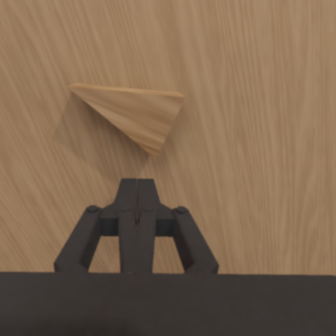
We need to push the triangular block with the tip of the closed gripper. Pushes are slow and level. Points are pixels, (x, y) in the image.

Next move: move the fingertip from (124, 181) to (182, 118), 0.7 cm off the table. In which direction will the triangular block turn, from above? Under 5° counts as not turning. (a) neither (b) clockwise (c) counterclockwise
c
